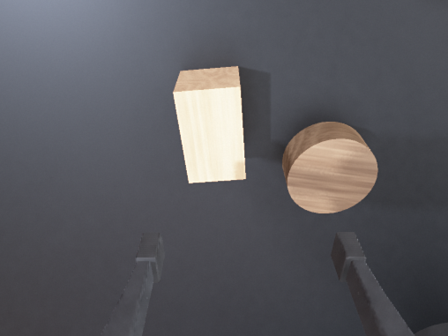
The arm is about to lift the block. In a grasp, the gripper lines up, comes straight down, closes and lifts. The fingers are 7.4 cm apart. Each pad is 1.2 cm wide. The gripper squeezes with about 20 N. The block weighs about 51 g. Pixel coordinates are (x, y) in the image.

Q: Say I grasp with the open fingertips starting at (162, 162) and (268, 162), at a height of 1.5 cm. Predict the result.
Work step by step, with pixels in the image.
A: Way in: clear.
The fingers overlap it by 2.4 cm from their tips.
Width at the pads: 3.6 cm
Once gripped, the pads press on it head-on.
Weight: about 51 g
Center of mass: (213, 125), 2.9 cm horizontally from the middle of where it's gripped
The pads can hold that.
Answer: It's held firmly, and lifts cleanly.
